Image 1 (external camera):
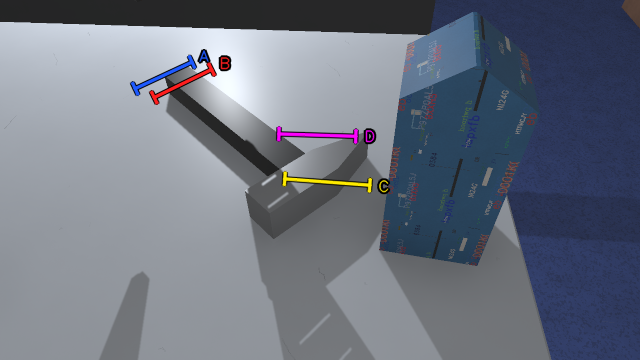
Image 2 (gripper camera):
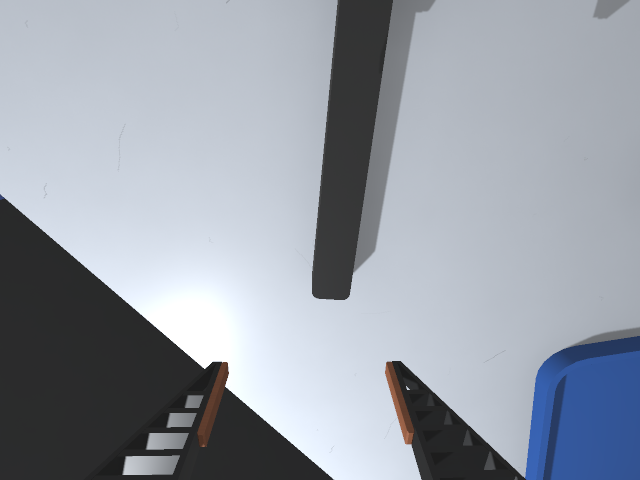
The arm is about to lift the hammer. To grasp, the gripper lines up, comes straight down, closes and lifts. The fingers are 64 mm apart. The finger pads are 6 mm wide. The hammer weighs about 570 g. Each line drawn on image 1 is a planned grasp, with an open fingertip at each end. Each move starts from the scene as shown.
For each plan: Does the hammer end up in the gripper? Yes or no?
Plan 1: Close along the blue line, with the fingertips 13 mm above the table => No
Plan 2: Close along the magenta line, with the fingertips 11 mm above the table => No
